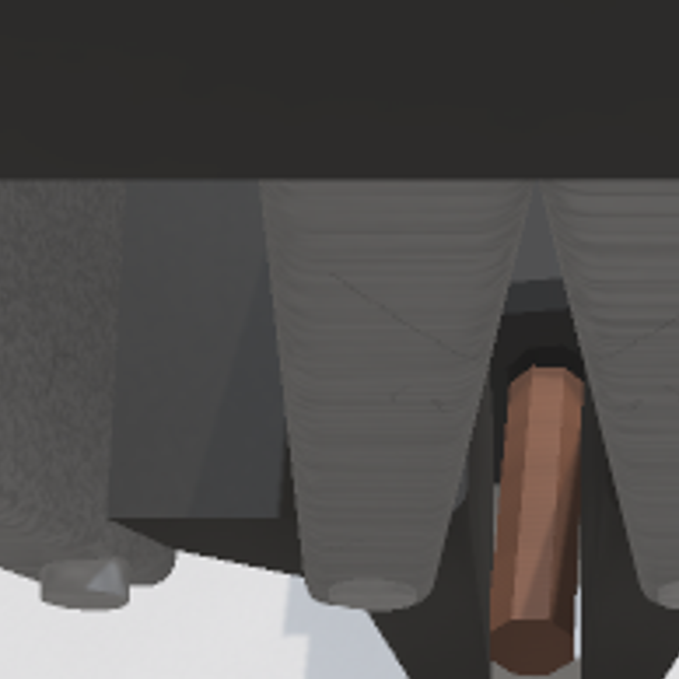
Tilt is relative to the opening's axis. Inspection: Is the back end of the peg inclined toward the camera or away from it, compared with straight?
The back end is inclined 3° toward the camera.
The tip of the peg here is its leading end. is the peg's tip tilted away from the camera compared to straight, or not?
yes
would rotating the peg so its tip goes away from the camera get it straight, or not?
no
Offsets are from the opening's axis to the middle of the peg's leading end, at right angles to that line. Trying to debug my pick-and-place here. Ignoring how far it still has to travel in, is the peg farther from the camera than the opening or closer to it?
Closer
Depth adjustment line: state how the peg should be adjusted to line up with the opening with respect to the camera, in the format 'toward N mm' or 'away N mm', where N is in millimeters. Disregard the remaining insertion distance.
away 0.9 mm
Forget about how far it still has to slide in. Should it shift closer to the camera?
No
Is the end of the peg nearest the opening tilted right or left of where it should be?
right
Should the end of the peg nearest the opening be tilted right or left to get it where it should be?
left
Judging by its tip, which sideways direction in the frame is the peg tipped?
Right
